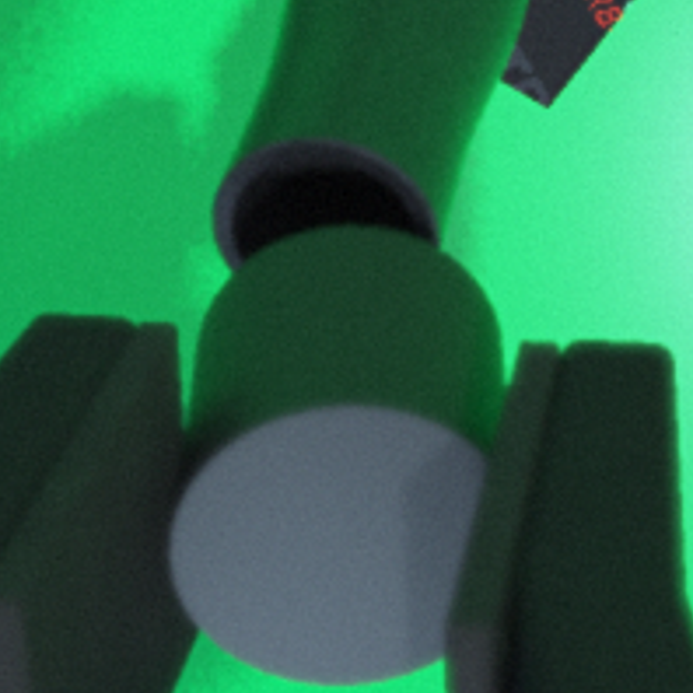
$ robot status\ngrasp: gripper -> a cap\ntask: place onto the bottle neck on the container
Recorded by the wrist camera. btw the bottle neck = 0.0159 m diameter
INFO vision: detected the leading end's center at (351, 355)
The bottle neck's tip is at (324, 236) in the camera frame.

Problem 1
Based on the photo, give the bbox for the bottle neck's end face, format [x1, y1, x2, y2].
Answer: [210, 140, 438, 327]
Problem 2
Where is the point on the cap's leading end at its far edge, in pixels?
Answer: (314, 476)
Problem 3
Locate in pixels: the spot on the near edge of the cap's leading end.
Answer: (389, 227)
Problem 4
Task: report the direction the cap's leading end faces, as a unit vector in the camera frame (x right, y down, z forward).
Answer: [-0.13, -0.41, 0.90]
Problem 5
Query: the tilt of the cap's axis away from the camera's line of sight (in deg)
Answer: 34°
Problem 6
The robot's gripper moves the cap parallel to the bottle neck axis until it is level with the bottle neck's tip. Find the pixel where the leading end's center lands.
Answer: (378, 266)
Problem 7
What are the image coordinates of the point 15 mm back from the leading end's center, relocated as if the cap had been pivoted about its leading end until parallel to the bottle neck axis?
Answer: (301, 517)
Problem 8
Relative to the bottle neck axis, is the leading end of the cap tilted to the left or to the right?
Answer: left
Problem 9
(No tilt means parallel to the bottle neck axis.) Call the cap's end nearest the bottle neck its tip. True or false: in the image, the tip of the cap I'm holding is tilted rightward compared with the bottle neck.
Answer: False
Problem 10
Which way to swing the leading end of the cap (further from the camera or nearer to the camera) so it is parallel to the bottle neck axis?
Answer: nearer
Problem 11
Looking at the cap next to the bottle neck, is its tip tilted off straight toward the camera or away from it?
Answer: Its tip is tilted off away from the camera.
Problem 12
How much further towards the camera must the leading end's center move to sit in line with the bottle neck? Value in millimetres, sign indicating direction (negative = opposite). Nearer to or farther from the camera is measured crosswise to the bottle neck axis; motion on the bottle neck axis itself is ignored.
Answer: 1.2
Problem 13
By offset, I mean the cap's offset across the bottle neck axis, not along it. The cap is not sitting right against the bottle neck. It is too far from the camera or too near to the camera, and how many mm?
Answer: Too far from the camera, by 1.2 mm.
